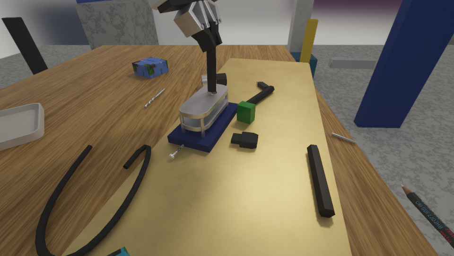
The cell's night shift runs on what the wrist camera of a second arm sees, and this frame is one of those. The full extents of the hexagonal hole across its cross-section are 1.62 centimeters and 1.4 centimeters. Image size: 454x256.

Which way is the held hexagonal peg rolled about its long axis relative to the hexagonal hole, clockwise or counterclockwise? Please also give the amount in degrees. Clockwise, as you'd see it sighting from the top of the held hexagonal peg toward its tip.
Can't tell exactly from this view: somewhere between 41° clockwise and 8° counterclockwise. I'd look again from closer, or from another side.
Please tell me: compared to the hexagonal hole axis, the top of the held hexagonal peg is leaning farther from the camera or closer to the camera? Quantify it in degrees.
4° farther
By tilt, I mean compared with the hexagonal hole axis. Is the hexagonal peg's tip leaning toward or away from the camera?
It's leaning toward the camera.
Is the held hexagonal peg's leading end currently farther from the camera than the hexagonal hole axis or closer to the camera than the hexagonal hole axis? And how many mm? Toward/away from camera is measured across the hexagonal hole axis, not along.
Hard to tell from this view: somewhere between 8.0 mm closer and 7.0 mm farther. A closer look or another angle would help.
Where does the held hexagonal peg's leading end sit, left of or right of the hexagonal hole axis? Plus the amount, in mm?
0.2 mm left
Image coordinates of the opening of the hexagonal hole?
(212, 92)
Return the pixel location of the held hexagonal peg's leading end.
(211, 90)
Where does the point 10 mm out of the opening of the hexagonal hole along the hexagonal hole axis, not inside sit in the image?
(211, 85)
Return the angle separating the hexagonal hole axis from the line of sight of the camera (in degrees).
65
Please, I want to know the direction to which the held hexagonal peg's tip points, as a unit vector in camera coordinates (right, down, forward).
[-0.02, 0.86, 0.51]
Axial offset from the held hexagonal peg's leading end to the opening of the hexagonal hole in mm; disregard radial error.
2.1 mm
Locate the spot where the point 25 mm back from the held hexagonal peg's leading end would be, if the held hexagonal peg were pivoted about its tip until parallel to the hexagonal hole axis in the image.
(210, 73)
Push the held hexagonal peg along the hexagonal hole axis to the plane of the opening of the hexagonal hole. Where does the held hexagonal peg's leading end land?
(211, 92)
